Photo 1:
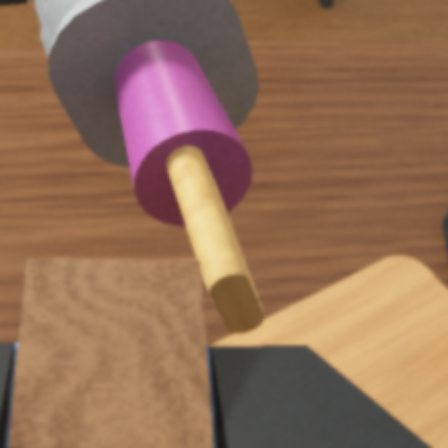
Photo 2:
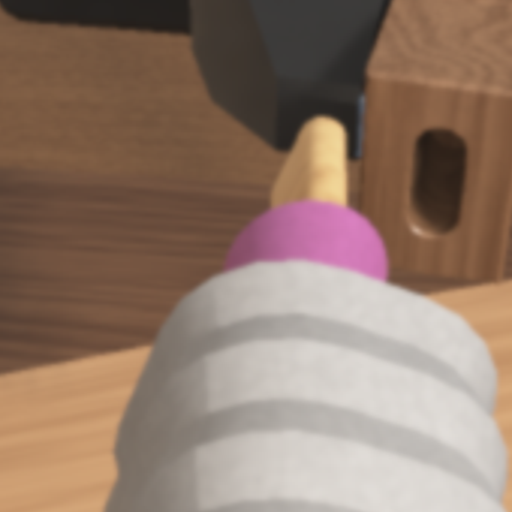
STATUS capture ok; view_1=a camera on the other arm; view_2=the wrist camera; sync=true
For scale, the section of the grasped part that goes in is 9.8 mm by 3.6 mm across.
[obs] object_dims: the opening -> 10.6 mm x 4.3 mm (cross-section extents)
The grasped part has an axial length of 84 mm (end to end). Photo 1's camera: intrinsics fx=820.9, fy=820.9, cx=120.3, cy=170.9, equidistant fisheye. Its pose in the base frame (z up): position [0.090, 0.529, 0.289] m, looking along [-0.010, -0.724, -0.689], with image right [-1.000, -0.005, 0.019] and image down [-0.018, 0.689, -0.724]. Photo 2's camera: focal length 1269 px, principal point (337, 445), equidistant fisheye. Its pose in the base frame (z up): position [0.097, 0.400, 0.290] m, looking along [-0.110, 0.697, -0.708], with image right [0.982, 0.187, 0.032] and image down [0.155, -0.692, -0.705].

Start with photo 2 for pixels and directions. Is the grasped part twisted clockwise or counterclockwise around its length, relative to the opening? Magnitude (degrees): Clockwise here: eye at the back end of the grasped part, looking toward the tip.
clockwise, 22°
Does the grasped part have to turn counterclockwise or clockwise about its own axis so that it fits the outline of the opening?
counterclockwise
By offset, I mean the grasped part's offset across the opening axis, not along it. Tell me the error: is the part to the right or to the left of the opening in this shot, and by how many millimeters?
To the left, 11 millimeters
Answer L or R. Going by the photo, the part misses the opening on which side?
L
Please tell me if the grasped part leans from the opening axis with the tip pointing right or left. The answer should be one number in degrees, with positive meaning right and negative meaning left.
-11
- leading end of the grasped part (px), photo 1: (238, 305)
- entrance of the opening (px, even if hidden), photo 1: (112, 328)
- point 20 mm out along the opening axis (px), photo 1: (114, 164)
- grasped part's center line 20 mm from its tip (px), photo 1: (182, 148)
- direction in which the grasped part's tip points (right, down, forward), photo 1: [0.18, 0.68, -0.71]
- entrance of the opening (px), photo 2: (436, 184)
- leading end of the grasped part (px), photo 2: (307, 164)
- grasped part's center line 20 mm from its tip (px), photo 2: (303, 316)
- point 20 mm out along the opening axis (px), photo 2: (400, 333)
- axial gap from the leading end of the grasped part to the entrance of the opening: 2 mm
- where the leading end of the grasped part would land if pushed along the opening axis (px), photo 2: (311, 154)
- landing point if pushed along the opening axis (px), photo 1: (239, 320)
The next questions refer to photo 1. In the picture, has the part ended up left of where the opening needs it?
No
